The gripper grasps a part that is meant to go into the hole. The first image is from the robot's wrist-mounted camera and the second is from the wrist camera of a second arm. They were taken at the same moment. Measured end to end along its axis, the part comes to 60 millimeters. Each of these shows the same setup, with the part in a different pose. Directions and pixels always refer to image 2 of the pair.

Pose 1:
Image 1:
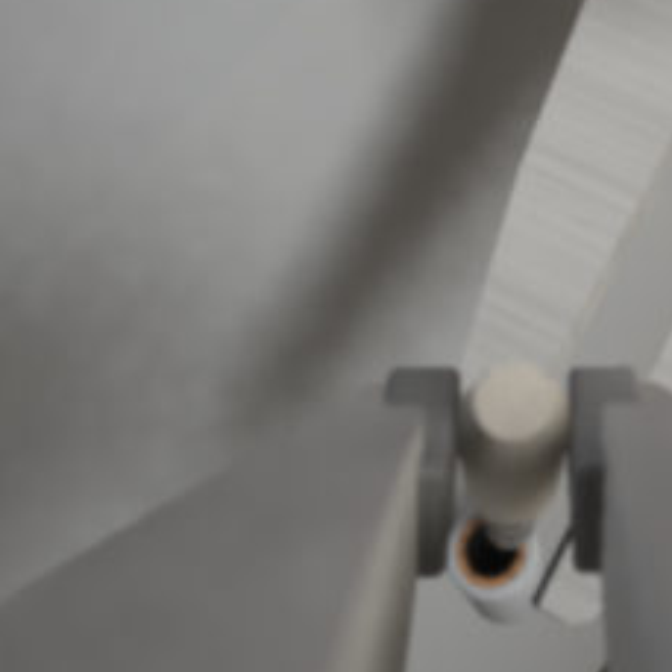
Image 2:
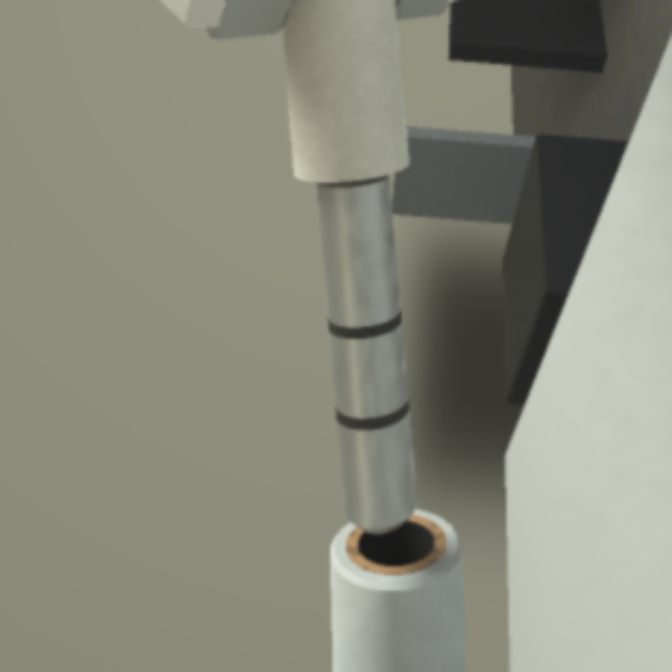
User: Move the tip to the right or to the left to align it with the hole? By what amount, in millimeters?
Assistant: right, 1.2 mm
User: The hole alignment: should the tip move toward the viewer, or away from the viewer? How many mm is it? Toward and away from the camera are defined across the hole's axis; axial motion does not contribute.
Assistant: away, 3.4 mm
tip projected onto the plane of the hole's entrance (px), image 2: (383, 567)
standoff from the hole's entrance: 4.2 mm

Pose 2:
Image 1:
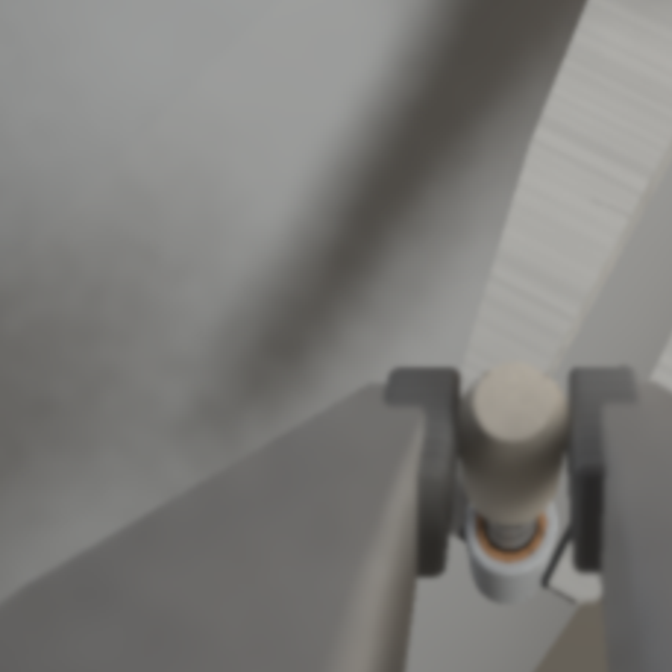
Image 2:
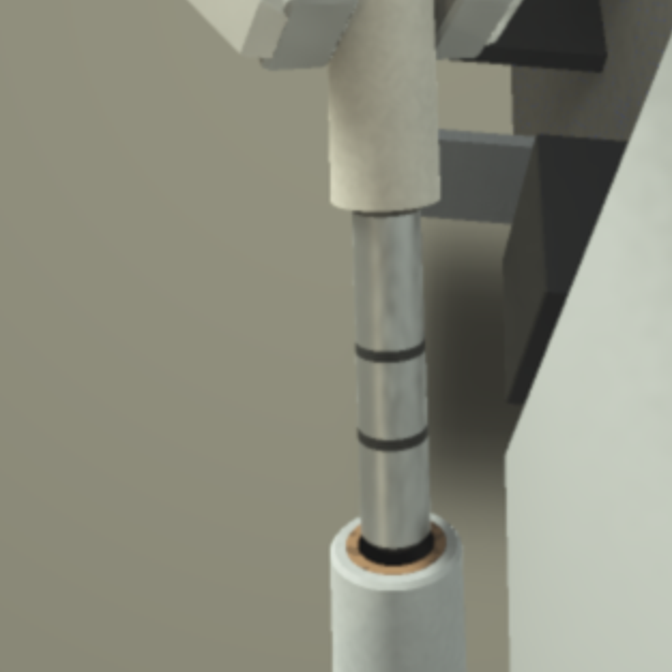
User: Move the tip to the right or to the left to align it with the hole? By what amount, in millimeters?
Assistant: 0.0 mm
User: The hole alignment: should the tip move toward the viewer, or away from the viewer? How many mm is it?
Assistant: 0.0 mm
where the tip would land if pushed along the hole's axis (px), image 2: (396, 542)
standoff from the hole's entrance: 0.5 mm

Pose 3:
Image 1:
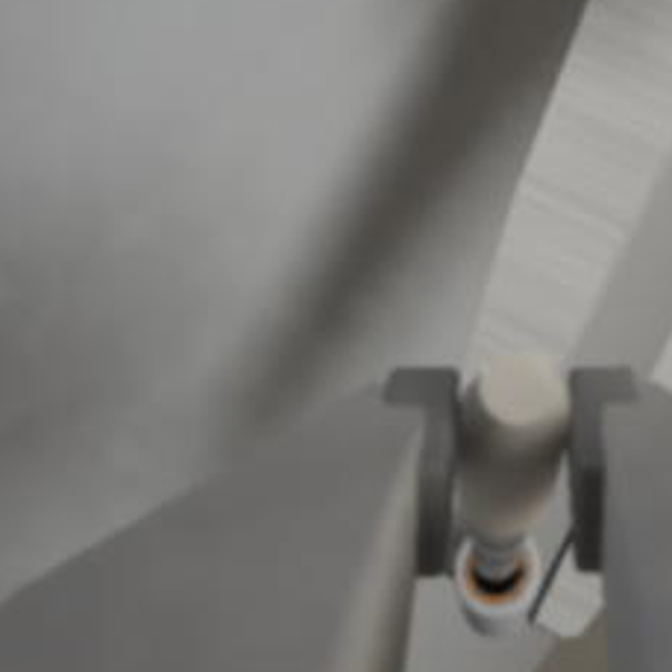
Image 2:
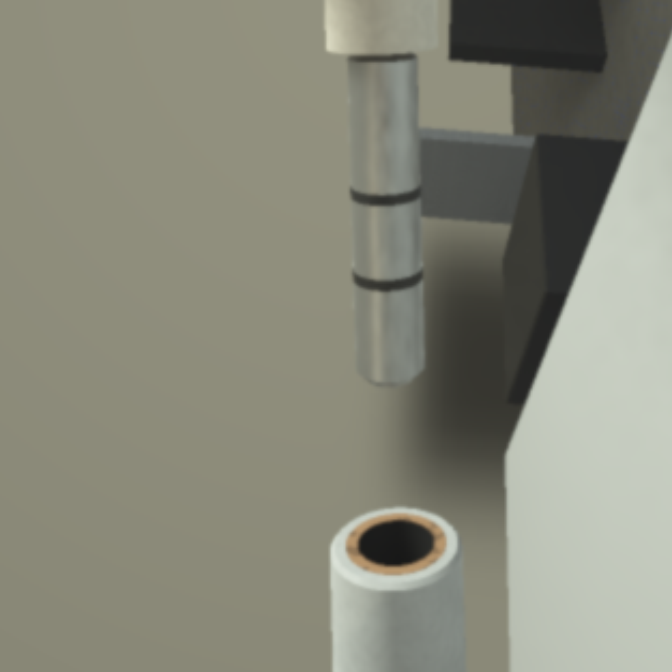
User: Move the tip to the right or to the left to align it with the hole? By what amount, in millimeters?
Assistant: right, 0.1 mm
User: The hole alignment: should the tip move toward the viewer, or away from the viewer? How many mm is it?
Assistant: toward, 0.1 mm
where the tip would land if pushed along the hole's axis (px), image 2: (395, 542)
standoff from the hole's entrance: 14.6 mm

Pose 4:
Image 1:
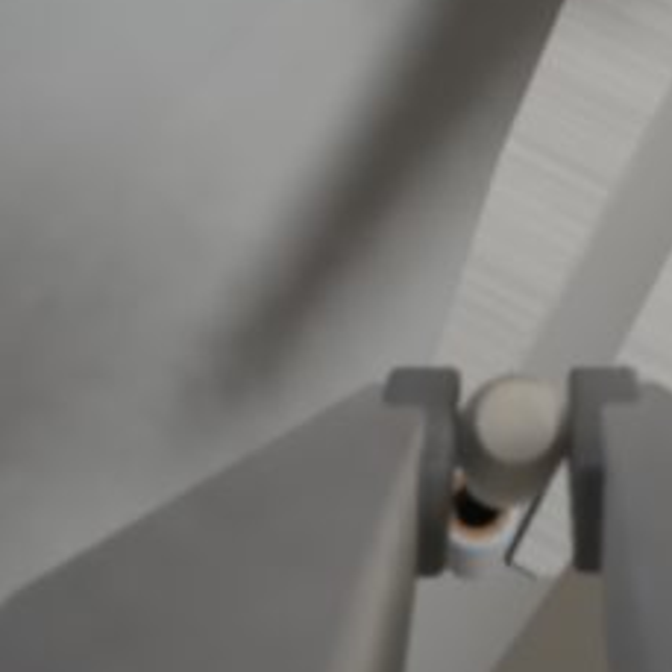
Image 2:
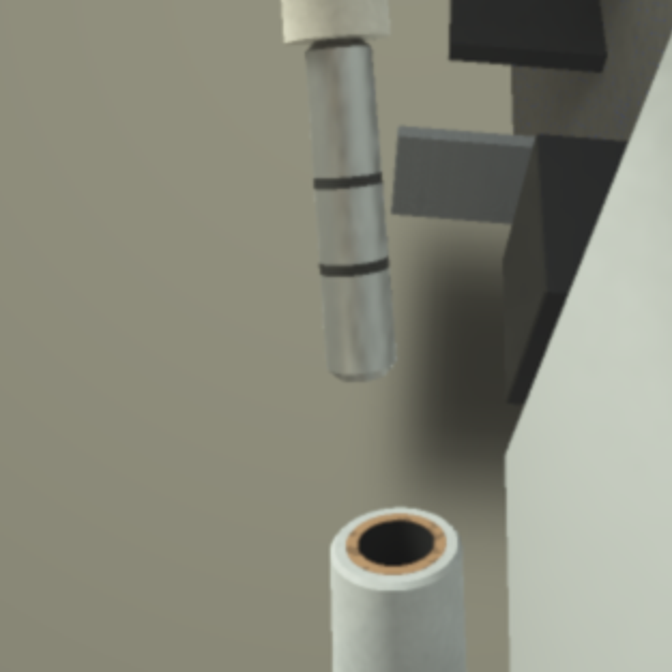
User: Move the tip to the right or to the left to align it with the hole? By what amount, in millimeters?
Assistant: right, 2.6 mm
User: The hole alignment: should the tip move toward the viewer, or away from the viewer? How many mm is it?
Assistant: away, 1.2 mm
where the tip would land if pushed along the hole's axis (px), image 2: (367, 552)
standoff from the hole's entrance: 15.4 mm

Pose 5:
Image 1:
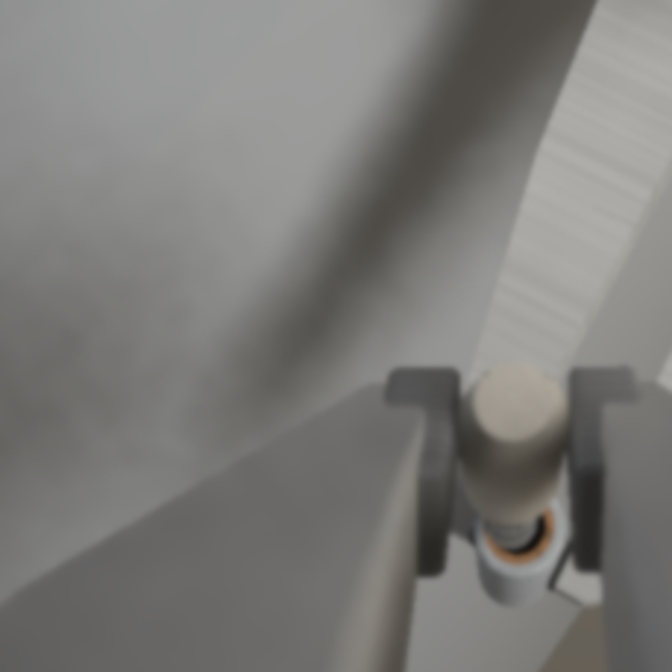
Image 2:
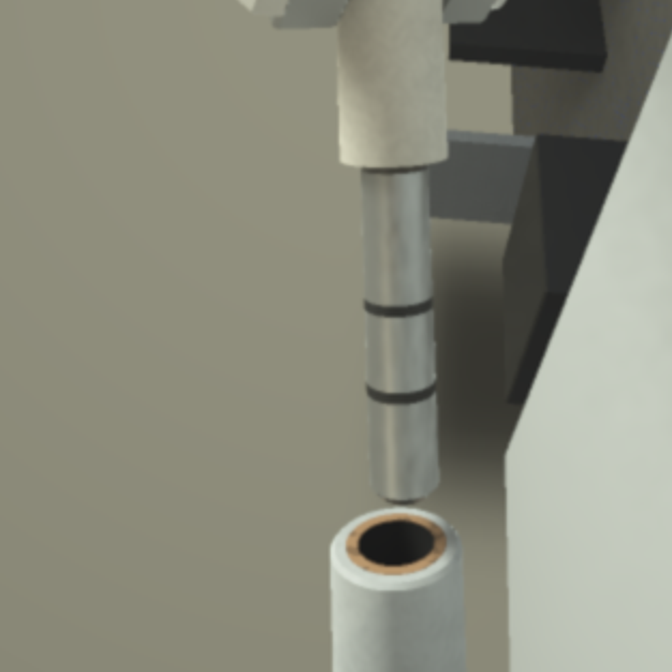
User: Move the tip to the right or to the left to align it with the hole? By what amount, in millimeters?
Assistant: left, 0.9 mm
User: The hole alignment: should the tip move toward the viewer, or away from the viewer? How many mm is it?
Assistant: toward, 0.8 mm
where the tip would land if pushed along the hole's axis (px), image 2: (405, 537)
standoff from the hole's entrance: 4.0 mm

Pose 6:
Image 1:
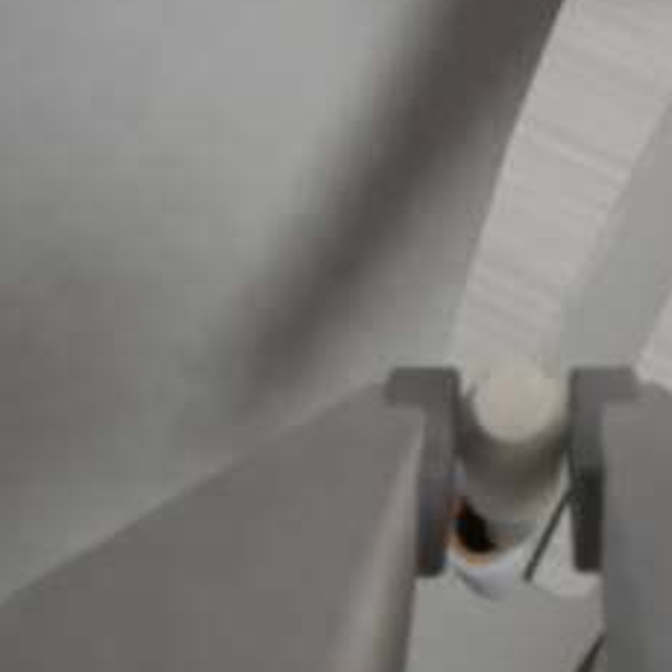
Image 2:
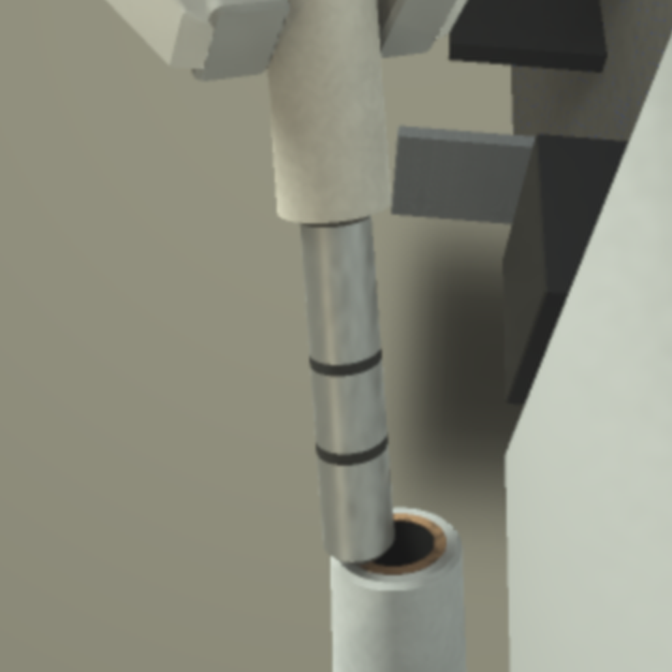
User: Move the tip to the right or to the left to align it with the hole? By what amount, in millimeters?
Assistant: right, 3.2 mm
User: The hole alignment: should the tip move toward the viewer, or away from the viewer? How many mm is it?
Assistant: away, 1.7 mm
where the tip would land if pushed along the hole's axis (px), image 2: (359, 556)
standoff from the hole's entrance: 0.7 mm
